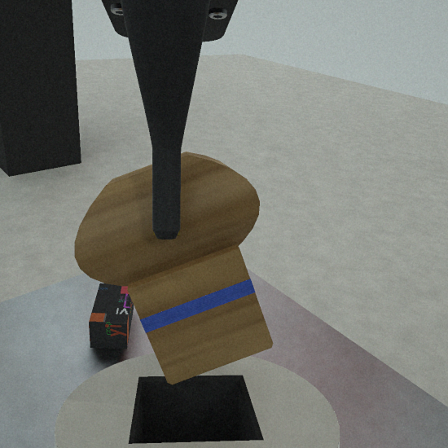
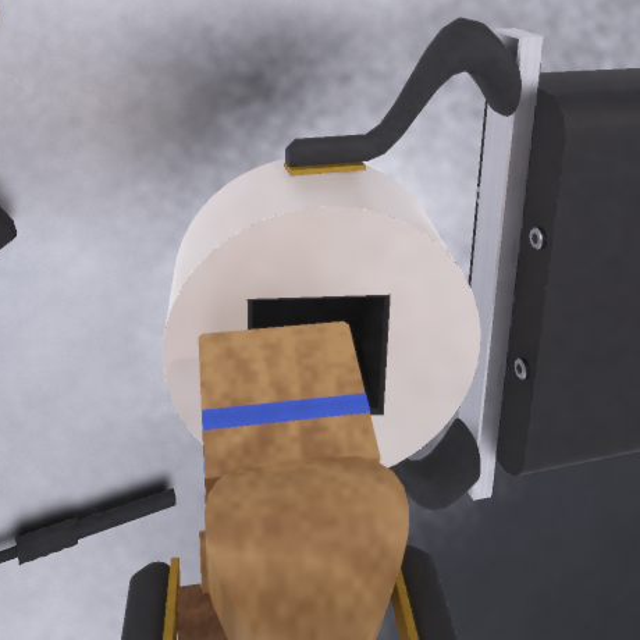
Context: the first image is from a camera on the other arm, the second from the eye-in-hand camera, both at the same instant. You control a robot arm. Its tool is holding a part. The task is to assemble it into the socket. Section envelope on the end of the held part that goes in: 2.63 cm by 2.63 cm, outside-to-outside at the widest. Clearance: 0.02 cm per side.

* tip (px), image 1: (216,341)
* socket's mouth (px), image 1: (193,404)
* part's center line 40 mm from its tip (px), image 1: (161,200)
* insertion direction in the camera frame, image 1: [-0.02, 0.99, 0.16]
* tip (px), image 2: (271,369)
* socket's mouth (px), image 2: (318,359)
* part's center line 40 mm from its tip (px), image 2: (303,607)
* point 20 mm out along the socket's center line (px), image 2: (330,423)
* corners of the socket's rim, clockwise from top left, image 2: (252,303), (385,299), (379,411), (252,417)
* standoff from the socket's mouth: 11.8 mm
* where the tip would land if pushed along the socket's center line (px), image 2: (268,334)
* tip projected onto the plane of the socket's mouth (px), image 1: (215,383)
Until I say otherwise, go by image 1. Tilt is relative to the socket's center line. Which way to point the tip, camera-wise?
Toward the camera.
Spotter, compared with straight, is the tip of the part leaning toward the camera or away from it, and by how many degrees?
Away from the camera, 6°
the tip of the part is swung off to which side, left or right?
right
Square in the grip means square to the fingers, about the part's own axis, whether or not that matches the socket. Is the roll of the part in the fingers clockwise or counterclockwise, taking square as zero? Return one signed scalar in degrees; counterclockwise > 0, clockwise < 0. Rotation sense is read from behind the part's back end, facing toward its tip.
-1
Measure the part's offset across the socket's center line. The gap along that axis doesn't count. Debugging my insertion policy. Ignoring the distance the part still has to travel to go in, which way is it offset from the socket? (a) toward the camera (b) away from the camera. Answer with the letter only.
b
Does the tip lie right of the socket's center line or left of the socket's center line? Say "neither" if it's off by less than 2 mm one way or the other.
right
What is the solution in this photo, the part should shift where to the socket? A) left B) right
A
